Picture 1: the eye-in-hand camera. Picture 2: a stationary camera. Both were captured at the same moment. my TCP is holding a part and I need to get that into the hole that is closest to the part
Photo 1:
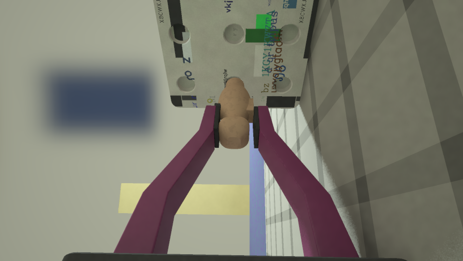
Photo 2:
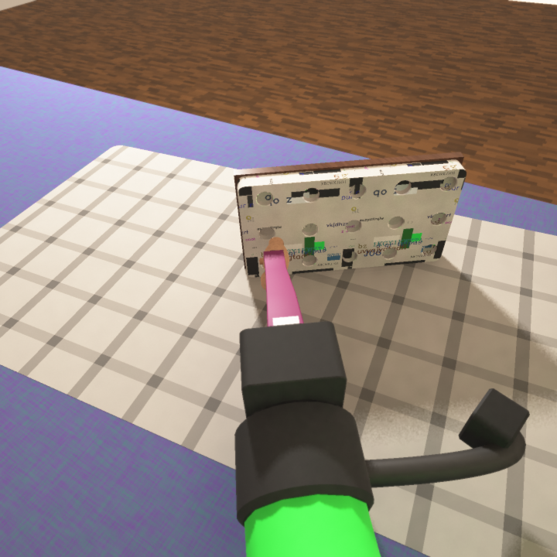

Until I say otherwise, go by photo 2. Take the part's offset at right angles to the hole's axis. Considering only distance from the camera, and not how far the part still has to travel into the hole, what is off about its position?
It is too far from the camera
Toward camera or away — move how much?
1.2 mm toward the camera.
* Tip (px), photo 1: x=235, y=84
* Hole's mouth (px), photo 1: x=234, y=84
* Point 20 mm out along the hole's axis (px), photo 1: x=233, y=100
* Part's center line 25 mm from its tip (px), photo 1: x=234, y=109
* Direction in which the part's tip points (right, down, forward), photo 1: [0.02, -0.73, 0.69]
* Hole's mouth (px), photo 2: x=267, y=234
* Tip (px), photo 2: x=276, y=242
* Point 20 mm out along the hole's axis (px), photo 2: x=268, y=249
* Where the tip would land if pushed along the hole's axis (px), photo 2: x=275, y=234
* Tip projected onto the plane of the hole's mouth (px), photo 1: x=235, y=76
